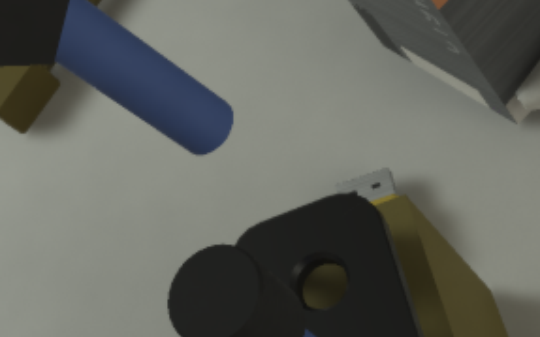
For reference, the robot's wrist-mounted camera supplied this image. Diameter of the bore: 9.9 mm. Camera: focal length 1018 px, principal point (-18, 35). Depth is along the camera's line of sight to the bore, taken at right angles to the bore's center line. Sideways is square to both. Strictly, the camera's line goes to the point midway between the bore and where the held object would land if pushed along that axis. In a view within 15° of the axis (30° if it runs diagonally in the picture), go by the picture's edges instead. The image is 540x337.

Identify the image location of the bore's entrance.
(319, 281)
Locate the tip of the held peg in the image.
(212, 130)
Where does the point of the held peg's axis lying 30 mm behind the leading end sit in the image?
(73, 32)
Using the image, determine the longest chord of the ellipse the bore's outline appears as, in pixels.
53 px
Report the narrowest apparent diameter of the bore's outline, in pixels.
48 px
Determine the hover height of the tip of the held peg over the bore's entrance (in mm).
57.2 mm
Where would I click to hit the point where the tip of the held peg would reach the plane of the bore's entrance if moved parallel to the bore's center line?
(371, 281)
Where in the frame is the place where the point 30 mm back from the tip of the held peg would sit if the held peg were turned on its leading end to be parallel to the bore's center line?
(98, 21)
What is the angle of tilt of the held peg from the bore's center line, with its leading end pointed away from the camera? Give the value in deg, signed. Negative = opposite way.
-6
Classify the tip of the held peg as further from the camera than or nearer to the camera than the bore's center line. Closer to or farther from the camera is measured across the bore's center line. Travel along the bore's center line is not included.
nearer
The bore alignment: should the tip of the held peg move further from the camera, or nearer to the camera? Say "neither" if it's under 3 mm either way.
further
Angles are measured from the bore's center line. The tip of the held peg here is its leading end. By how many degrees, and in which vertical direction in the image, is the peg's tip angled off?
6° up
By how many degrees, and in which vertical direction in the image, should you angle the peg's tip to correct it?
6° down
